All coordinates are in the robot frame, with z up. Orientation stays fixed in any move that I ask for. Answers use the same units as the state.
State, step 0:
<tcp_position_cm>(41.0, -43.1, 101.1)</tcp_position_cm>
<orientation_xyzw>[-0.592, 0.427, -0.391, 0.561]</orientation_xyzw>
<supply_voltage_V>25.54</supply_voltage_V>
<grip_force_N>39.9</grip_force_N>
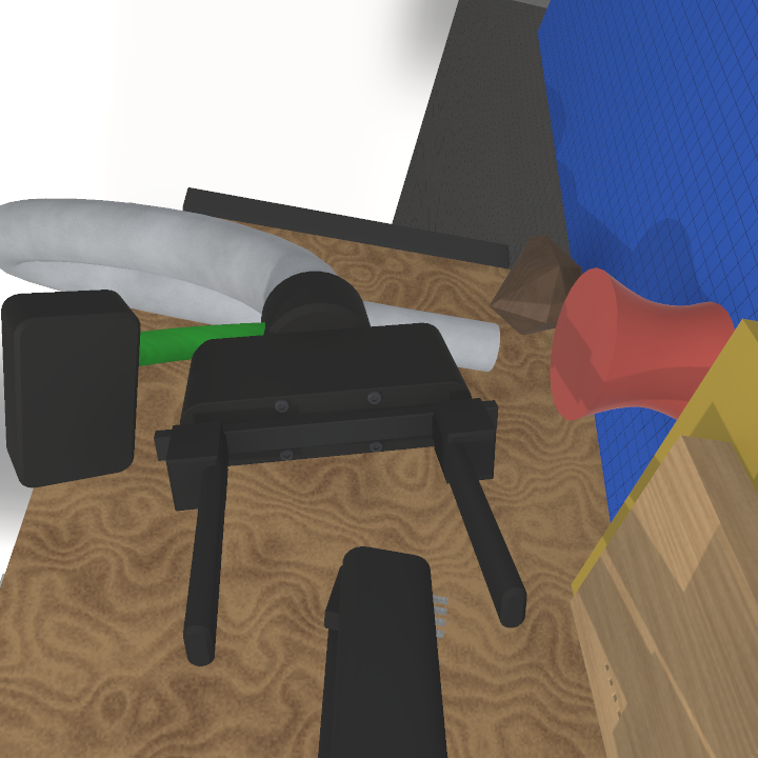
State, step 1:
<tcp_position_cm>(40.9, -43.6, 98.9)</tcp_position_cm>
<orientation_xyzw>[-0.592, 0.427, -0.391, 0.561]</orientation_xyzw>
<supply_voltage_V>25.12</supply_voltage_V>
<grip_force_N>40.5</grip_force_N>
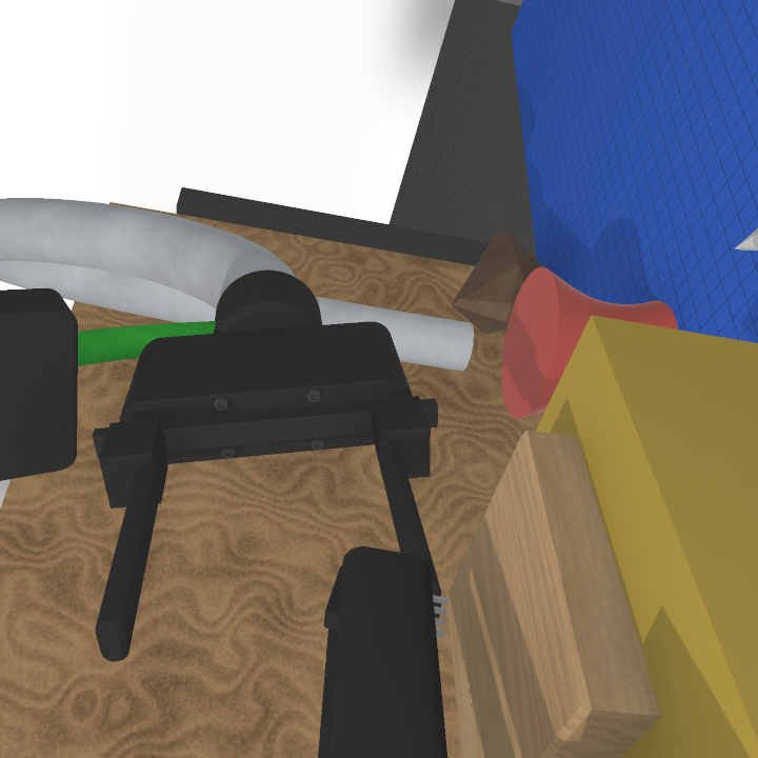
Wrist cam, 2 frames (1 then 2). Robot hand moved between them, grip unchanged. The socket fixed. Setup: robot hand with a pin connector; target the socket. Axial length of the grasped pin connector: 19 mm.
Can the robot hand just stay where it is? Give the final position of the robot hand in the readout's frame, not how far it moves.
(40.9, -43.6, 98.9)

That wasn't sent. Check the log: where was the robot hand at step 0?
(41.0, -43.1, 101.1)
